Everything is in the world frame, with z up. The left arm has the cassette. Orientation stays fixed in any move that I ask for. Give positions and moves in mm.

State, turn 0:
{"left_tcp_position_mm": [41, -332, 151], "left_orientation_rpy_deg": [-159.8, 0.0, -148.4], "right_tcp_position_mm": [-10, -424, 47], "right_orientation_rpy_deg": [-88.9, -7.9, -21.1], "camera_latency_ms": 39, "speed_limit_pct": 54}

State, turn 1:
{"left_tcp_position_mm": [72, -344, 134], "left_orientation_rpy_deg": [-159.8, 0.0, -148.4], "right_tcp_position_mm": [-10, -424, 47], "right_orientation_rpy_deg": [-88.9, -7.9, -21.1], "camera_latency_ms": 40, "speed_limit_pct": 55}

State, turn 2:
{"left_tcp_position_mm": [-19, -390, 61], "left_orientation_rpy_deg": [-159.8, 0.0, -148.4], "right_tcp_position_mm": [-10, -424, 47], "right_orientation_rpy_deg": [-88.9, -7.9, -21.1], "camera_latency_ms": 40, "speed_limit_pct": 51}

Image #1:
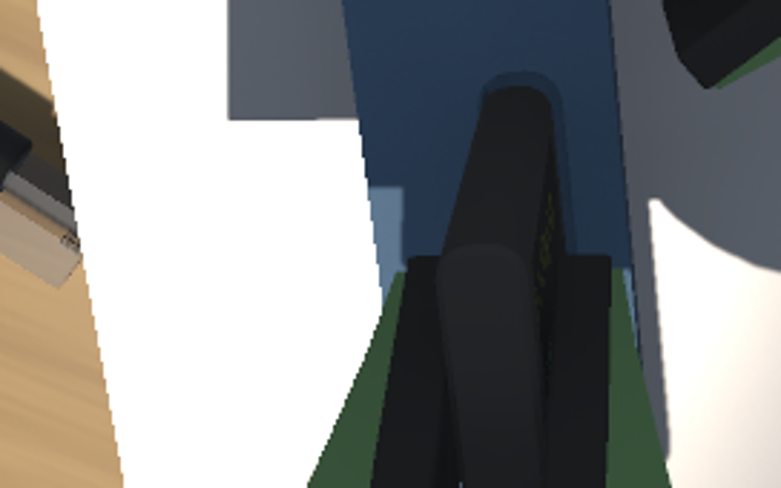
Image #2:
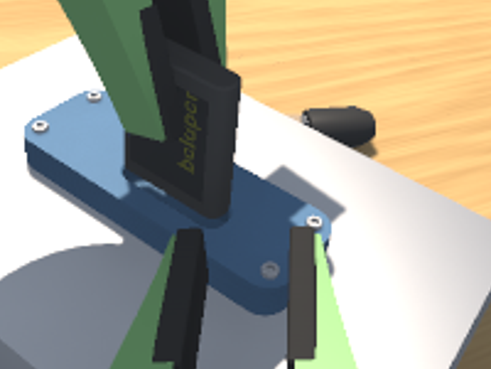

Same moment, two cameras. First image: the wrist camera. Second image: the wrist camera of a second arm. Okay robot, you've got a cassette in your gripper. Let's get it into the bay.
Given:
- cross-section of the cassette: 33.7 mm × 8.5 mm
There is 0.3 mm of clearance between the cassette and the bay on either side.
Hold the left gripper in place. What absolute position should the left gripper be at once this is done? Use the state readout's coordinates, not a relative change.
[-19, -390, 61]
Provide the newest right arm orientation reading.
[-88.9, -7.9, -21.1]
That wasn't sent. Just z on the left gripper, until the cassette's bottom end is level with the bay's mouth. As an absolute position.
[-19, -390, 59]
